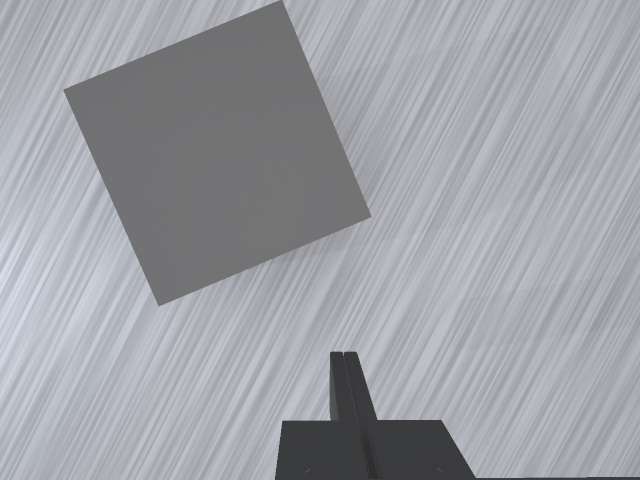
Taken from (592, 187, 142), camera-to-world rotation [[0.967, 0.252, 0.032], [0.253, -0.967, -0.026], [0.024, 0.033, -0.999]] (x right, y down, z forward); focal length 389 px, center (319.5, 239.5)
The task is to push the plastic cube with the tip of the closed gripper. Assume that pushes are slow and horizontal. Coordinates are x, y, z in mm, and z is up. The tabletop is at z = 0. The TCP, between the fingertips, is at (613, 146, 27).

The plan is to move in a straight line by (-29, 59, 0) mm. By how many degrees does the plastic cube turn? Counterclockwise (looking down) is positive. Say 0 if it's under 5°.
35
